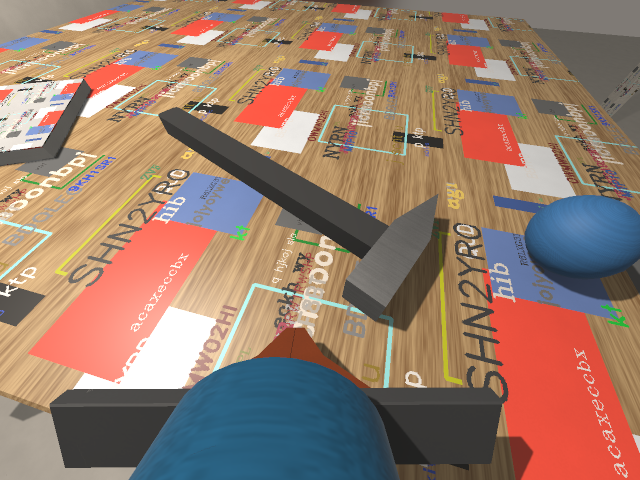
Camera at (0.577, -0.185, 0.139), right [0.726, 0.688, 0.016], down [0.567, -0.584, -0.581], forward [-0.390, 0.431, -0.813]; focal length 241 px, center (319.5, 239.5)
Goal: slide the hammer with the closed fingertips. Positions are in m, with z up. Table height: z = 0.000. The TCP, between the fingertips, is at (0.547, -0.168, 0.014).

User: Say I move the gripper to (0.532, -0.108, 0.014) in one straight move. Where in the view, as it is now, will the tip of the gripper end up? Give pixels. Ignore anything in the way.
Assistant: (348, 243)

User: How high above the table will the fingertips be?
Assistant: 0.014 m

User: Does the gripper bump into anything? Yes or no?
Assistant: Yes
